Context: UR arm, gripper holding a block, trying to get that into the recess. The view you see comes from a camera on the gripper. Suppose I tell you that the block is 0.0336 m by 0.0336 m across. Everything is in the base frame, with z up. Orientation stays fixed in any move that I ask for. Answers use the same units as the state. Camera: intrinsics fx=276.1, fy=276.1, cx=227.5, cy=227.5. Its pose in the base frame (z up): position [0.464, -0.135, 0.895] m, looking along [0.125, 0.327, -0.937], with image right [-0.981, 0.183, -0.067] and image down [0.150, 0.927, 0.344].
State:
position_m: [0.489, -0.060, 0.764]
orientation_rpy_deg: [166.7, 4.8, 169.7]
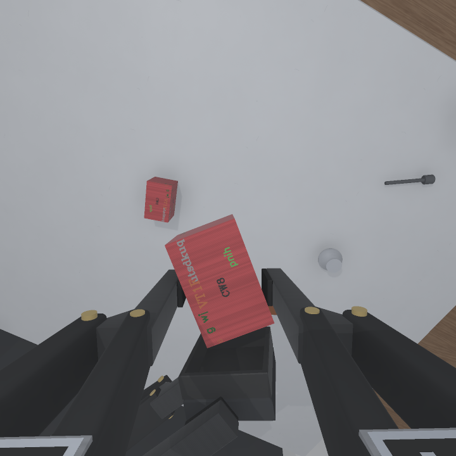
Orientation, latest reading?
[166.7, 4.8, 169.7]
